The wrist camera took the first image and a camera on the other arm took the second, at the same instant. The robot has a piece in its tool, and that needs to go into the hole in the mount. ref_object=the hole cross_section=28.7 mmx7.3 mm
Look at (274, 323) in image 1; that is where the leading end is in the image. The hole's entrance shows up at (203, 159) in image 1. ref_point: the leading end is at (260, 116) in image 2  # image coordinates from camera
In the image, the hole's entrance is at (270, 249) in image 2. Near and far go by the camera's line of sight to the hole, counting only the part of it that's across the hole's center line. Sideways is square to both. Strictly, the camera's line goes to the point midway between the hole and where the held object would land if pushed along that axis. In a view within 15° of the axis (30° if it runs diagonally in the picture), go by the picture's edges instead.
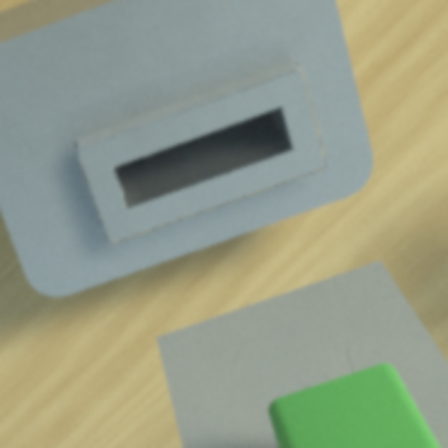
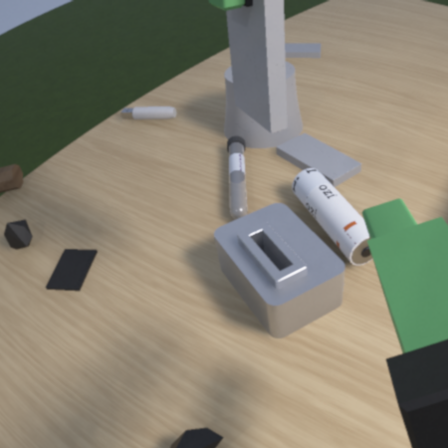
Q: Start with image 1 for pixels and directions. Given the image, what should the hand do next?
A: It's lined up and straight, so push it straight in.
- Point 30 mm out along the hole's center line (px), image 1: (227, 216)
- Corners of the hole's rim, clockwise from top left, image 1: (113, 168), (281, 107), (292, 150), (127, 209)
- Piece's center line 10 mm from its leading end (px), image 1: (288, 355)
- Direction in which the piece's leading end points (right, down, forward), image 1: [-0.05, -0.53, 0.85]
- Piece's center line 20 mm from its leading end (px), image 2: (256, 68)
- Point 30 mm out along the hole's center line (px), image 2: (266, 200)
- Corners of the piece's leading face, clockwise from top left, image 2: (235, 105), (250, 100), (287, 128), (271, 134)
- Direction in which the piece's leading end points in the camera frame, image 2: [0.00, 0.64, 0.76]
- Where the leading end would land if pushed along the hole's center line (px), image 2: (270, 249)
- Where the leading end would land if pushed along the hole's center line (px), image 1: (203, 158)
